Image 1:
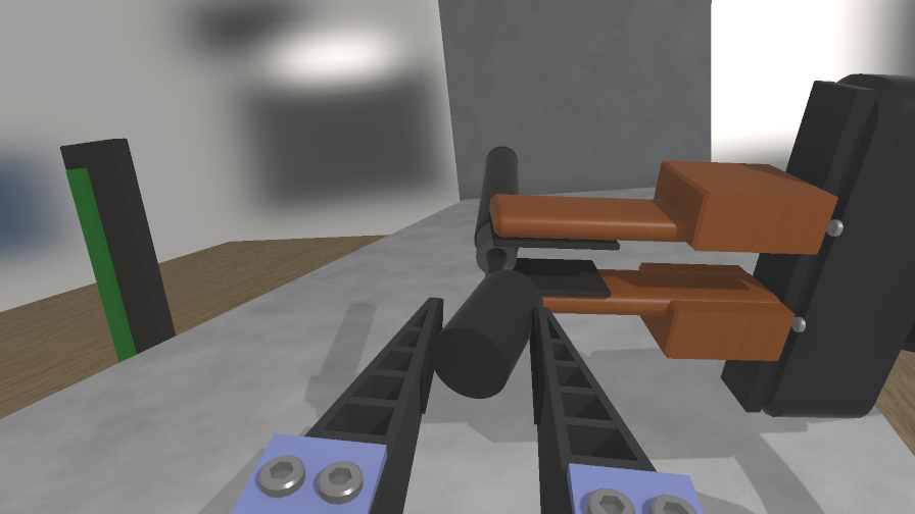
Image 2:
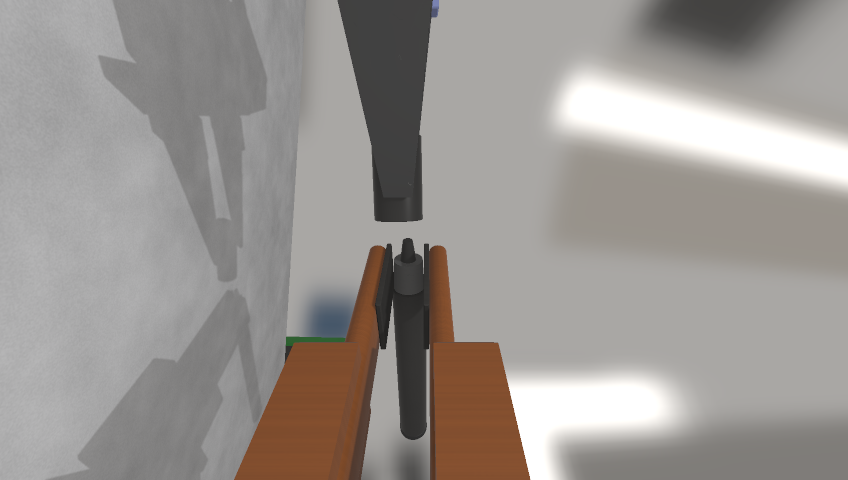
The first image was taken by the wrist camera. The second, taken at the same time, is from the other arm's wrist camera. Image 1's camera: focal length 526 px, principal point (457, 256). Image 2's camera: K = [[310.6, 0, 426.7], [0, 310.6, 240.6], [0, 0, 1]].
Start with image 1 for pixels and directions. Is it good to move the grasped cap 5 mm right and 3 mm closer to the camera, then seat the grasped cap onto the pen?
Not yet. That move goes the wrong way. Tilt the grasped cap's rear end 18° right, pivoting on its leading end. Move the grasped cap 5 mm left and 3 mm closer to the camera. Then guide it straight on.
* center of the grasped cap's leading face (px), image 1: (510, 300)
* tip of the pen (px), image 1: (495, 271)
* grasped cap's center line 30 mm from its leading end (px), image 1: (472, 358)
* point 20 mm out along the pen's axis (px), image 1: (493, 304)
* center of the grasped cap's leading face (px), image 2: (398, 219)
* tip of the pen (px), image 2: (407, 240)
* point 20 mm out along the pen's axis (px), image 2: (406, 196)
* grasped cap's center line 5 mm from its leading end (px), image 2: (398, 207)
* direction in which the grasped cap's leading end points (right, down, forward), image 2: [0.01, 0.99, 0.16]
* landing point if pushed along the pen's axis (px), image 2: (399, 245)
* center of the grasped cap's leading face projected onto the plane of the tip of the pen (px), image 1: (510, 281)
